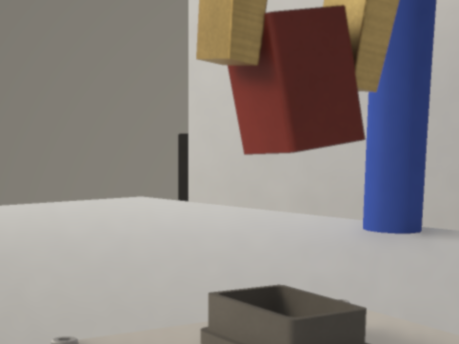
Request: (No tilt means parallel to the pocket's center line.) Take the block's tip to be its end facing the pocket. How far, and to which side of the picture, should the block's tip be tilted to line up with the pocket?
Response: 11° to the left
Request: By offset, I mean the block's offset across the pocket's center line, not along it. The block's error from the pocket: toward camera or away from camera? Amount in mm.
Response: Toward camera, 5.6 mm.
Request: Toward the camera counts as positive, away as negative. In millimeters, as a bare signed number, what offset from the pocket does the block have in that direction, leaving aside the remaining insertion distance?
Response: 5.6
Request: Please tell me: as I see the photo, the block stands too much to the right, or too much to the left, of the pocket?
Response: Too much to the right
